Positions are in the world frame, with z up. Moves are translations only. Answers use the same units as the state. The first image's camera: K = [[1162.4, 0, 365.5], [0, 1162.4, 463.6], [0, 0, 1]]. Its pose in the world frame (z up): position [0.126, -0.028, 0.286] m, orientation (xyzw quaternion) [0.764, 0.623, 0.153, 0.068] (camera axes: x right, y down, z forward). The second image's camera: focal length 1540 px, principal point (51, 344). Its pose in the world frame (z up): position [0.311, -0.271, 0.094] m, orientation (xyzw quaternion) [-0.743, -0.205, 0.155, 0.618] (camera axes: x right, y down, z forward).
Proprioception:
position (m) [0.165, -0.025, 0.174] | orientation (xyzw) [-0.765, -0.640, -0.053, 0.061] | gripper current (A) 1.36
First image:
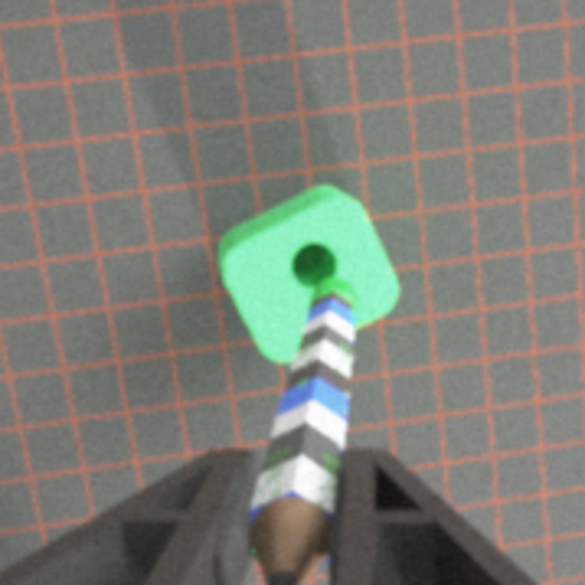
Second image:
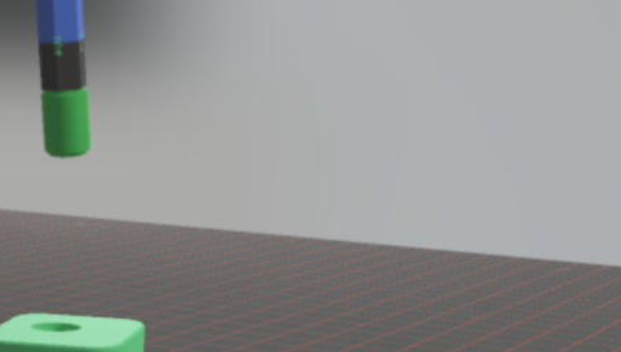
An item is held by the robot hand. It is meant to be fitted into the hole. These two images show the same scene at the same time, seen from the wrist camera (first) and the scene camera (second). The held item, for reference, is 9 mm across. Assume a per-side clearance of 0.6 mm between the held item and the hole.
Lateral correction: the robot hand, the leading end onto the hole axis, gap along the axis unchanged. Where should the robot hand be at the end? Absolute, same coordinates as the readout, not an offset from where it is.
[0.163, -0.025, 0.174]

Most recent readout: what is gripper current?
1.36 A
